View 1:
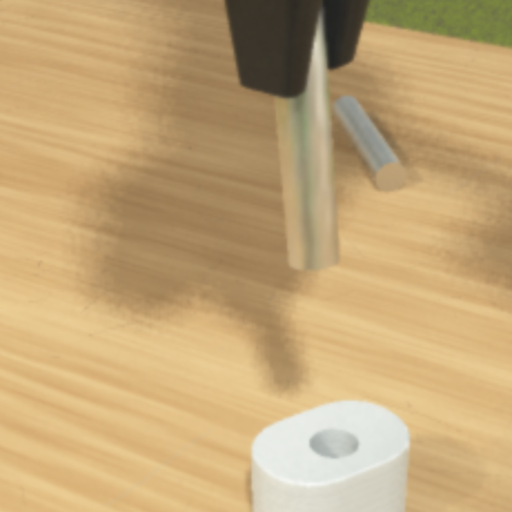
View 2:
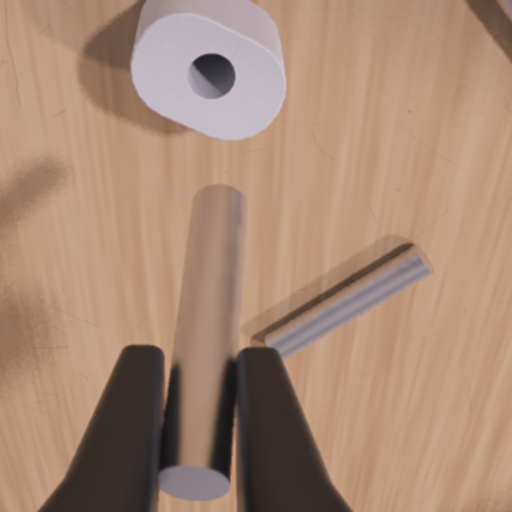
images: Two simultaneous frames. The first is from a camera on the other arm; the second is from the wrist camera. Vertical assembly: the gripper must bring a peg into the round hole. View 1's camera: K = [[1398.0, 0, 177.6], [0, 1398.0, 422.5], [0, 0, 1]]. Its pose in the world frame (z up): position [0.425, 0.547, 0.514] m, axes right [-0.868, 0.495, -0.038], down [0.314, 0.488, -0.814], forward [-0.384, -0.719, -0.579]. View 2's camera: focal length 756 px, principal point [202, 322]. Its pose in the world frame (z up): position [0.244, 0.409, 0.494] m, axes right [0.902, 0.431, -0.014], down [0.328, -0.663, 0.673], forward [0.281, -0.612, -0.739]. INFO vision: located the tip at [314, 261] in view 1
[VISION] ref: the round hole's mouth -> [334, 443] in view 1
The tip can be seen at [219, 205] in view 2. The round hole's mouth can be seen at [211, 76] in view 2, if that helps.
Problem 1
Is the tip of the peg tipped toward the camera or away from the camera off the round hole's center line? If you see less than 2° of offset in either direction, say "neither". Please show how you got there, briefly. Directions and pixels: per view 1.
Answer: If it were straight, the peg would be seen about 61° from end-on
It's seen about 69° from end-on
Its tail end leans 69 - 61 = 8° away from the camera, so its tip points toward the camera
Answer: toward
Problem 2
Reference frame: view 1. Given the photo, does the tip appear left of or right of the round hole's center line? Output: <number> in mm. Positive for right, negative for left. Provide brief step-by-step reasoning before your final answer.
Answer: Tip at [314, 261], round hole at [334, 443]
Gap along the axis ≈ 45.7 mm
Pushed straight in, it lands at [310, 440]
Its miss has a component of 23.2 px left
Scale that way ≈ 4.49 px/mm
Offset = 23.2 / 4.49 = 5.2 mm
Answer: -5.2
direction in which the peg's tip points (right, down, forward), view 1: [0.12, 0.88, 0.46]
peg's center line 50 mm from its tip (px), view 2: [197, 432]
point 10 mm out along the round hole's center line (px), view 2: [211, 96]
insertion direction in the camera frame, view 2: [0.01, -0.67, 0.74]
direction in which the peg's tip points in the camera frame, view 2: [0.08, -0.77, 0.63]
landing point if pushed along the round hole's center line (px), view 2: [219, 96]
